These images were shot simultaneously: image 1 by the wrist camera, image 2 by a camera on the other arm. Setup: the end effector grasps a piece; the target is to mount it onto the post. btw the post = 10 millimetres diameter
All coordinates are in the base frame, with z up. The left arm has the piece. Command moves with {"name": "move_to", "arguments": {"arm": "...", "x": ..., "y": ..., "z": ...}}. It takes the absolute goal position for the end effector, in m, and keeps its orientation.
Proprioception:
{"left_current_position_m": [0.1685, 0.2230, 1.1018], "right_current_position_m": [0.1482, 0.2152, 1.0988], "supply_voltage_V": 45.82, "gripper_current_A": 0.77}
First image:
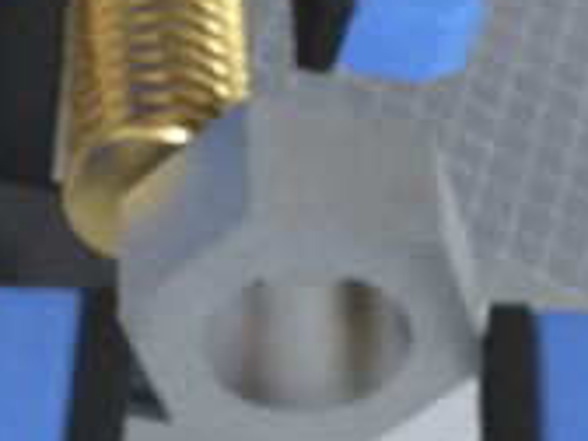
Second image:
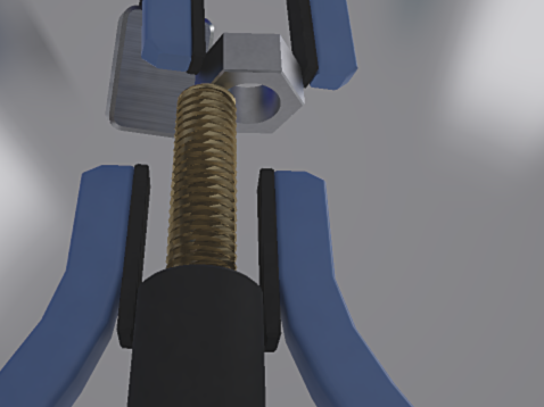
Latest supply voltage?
45.82 V
